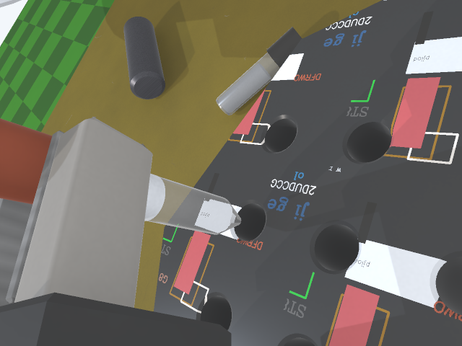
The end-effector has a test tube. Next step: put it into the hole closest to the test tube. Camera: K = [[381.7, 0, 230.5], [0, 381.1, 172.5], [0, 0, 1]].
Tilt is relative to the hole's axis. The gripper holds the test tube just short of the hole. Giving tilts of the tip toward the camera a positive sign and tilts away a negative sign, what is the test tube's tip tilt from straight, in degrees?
-4°
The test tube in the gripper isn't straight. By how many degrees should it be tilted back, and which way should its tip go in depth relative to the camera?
4°, tip toward the camera
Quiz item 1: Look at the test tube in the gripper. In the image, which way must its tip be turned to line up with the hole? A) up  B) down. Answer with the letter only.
B
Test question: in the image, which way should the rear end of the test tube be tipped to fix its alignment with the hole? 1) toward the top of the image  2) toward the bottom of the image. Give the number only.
1
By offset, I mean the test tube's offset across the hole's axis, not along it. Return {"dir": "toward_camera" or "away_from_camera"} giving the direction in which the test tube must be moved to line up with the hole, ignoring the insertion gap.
{"dir": "away_from_camera"}
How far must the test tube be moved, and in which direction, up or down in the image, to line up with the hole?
1.1 mm up
